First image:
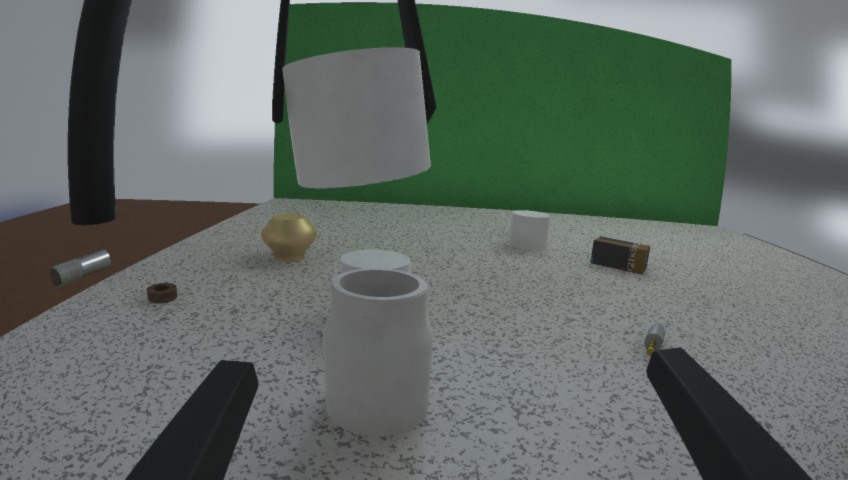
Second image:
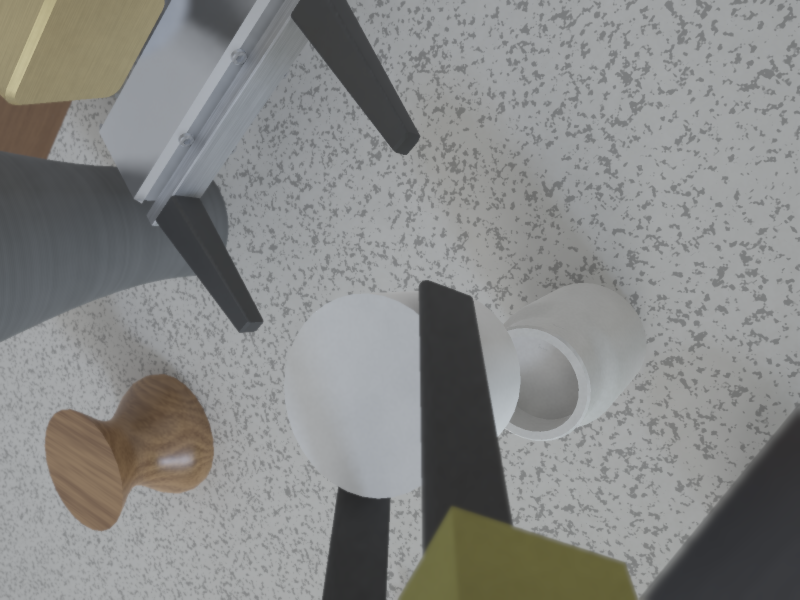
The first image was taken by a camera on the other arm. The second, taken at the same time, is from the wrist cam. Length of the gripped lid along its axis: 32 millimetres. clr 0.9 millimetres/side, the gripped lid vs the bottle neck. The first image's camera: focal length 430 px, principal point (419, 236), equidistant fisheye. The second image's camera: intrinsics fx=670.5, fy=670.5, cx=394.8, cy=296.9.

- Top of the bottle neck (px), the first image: (379, 282)
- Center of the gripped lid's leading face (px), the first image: (364, 173)
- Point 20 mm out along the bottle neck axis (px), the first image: (381, 222)
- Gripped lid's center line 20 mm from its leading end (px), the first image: (355, 101)
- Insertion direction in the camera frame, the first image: [-0.05, 0.97, 0.23]
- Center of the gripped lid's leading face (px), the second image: (440, 372)
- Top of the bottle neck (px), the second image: (529, 384)
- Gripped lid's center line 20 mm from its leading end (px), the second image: (396, 386)
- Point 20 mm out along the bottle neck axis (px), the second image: (498, 409)
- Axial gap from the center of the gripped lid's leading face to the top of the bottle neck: 36.4 mm
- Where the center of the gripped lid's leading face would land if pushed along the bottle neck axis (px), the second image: (506, 334)
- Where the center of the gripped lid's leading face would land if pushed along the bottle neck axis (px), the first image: (361, 297)
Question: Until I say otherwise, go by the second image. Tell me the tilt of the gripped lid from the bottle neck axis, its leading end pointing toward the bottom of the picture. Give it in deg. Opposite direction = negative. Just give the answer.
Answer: 10
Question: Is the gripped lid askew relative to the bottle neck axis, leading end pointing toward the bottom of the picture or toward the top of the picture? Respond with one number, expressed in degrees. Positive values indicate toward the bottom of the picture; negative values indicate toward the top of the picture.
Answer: 10
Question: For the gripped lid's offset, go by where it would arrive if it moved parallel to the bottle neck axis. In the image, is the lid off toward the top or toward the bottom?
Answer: Top
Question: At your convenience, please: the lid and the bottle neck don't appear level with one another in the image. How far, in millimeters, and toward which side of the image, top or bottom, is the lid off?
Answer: Toward the top, 12.7 mm
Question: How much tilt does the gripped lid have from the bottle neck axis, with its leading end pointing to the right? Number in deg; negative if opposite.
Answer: -3
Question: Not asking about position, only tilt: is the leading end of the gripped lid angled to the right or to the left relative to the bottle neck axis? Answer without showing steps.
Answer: Left
